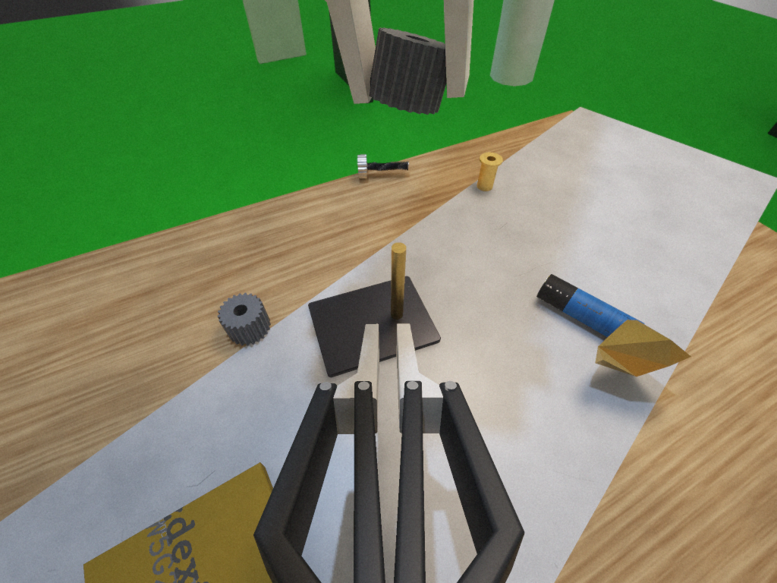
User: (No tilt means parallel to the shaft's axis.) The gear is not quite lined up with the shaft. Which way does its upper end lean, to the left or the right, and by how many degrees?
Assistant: To the right, 12°

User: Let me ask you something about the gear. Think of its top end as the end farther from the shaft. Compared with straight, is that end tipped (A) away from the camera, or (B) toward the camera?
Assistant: A
